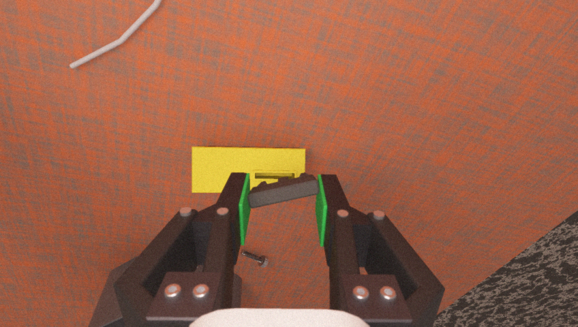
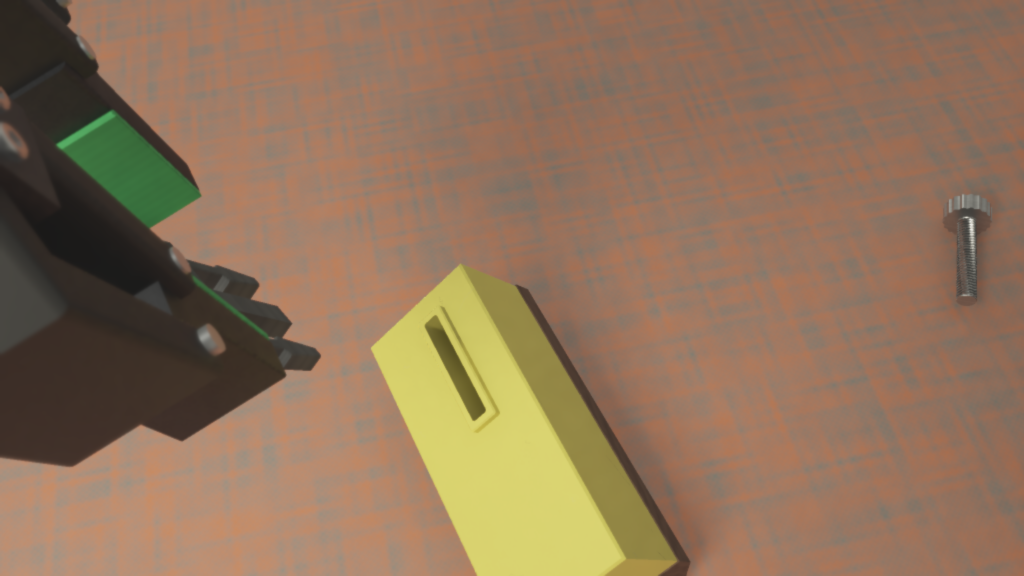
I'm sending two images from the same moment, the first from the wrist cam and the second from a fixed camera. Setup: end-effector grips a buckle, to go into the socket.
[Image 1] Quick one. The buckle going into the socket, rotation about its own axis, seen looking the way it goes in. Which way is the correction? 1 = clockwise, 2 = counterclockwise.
1
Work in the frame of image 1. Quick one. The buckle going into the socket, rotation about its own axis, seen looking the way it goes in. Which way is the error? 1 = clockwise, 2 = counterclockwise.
2
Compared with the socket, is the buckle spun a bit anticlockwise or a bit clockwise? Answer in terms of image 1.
anticlockwise
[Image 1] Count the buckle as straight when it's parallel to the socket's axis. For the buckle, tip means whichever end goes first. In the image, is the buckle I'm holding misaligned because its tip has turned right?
Yes
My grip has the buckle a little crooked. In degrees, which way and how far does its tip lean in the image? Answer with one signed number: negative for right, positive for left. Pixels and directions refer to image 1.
-5°
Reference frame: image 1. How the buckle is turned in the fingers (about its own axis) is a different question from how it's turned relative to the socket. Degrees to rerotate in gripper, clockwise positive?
+14°
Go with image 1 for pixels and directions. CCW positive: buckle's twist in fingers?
+14°
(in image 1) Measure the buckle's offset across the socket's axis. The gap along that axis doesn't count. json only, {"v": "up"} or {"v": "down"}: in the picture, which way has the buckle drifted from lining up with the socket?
{"v": "up"}
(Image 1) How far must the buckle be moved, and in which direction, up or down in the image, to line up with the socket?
4 mm down
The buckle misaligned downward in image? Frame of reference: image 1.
No
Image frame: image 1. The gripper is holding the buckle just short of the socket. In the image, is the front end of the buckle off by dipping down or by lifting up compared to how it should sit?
up
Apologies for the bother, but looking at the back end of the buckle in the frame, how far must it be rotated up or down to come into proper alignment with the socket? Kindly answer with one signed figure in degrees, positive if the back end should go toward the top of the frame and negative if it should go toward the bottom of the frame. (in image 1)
+2°
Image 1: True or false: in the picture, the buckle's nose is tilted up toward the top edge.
True
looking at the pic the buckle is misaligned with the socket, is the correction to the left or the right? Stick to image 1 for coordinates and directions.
to the left
